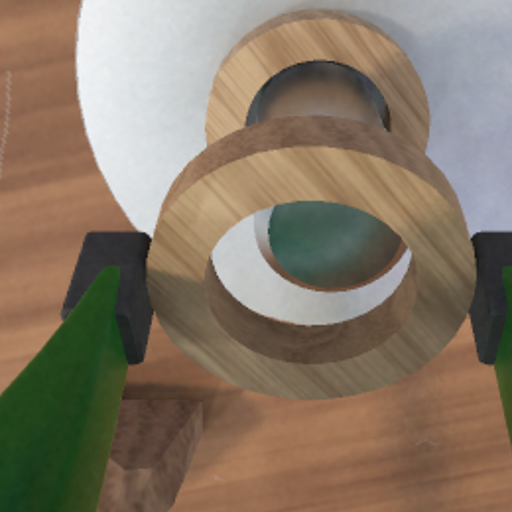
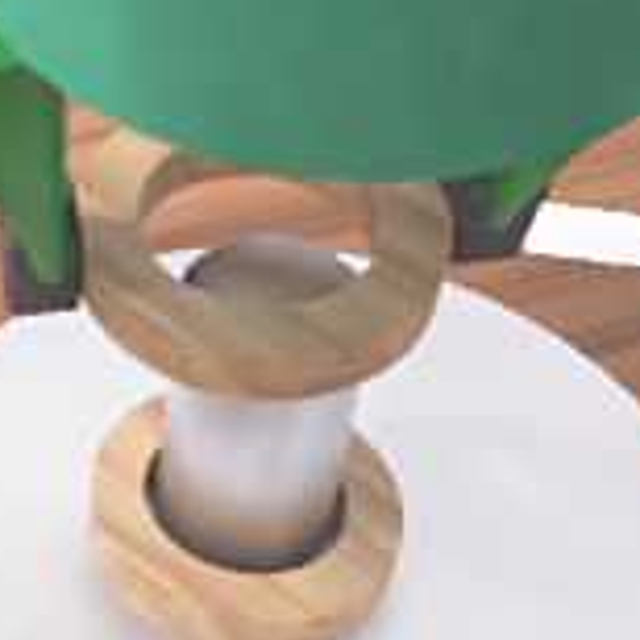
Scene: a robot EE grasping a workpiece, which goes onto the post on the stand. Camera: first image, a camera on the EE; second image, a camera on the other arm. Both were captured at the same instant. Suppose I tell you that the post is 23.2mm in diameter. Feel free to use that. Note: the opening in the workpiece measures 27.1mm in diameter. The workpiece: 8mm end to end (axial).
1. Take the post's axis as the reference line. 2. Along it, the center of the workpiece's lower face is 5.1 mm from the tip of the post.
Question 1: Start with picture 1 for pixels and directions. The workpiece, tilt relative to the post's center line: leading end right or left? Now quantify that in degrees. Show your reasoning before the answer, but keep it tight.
Leading end at (311, 251)
10 mm back along its center line: (311, 301)
If it were straight, that would be at (315, 293)
The difference has a component of 5.9 px left
At about 8.08 px/mm, that's 5.9 / 8.08 = 0.7 mm
Its back end leans asin(0.7 / 10) = 4° that way, so its leading end points right
Answer: right, 4 deg

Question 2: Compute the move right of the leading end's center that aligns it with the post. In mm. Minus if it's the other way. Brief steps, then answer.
Leading end at (311, 251), post at (336, 231)
Gap along the axis ≈ 5.1 mm
Pushed straight on, it lands at (309, 233)
Its miss has a component of 26.9 px left
Scale that way ≈ 7.1 px/mm
Offset = 26.9 / 7.1 = 3.8 mm
Answer: +3.8

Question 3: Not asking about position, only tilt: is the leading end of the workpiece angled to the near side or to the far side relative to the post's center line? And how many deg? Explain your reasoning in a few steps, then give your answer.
If it were straight, the workpiece would be seen about 31° from end-on
It's seen about 38° from end-on
Its back end leans 38 - 31 = 7° to the far side, so its leading end points to the near side
Answer: near side, 7 deg

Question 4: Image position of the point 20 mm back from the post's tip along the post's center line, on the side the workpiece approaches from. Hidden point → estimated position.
(350, 314)

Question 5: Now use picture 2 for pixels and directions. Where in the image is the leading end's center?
(252, 257)

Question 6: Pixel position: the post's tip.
(278, 286)

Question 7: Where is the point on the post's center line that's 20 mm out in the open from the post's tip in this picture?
(300, 152)

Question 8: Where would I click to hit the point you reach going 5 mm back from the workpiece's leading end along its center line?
(255, 229)

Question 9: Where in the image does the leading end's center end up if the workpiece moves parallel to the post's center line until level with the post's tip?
(247, 290)
